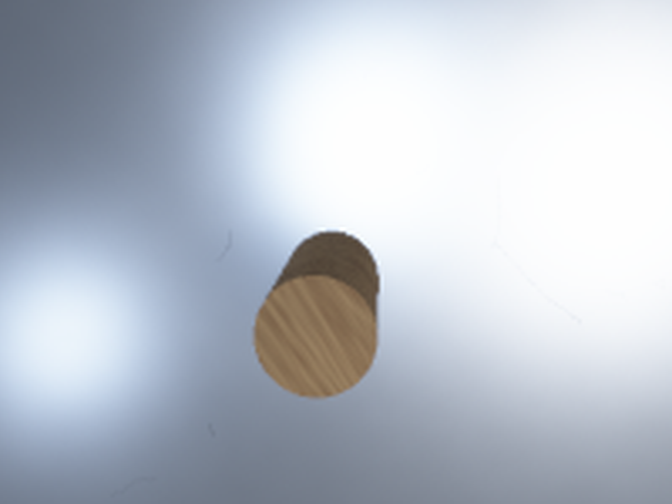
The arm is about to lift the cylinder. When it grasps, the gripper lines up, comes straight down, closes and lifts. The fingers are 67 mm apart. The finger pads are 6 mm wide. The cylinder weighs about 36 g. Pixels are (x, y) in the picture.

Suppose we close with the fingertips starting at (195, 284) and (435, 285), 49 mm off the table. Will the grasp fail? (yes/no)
no
